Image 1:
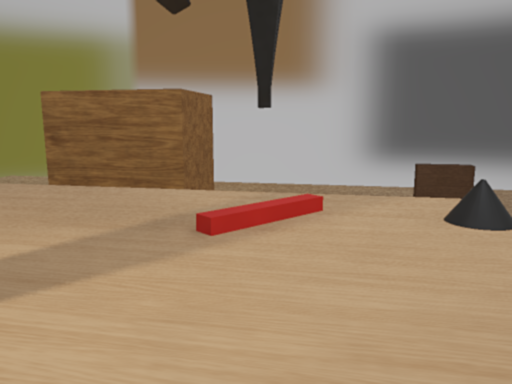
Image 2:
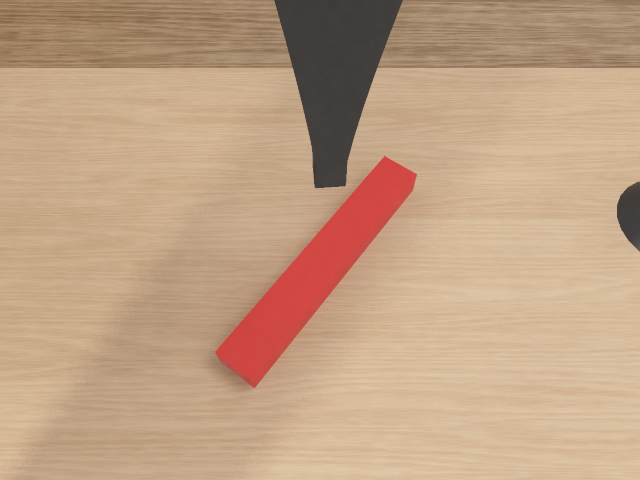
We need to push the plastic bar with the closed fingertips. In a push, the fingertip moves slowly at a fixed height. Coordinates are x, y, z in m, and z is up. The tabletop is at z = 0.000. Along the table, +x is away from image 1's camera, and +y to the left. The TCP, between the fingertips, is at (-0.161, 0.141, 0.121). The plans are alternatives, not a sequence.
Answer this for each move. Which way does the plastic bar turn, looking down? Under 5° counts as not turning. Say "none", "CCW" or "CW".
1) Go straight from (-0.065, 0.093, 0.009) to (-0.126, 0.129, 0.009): CW
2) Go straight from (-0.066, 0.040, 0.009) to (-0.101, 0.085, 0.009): none
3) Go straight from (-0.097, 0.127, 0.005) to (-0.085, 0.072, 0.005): CW
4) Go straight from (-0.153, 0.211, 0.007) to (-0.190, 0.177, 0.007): CCW
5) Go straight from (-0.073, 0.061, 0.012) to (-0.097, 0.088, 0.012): none
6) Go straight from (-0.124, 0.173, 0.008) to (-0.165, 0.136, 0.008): CCW
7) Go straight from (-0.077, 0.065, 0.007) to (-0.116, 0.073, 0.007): CW
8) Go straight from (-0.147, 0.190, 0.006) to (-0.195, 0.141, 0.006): CCW
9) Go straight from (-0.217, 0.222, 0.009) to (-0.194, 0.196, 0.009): none
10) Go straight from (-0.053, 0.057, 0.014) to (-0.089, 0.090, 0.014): none
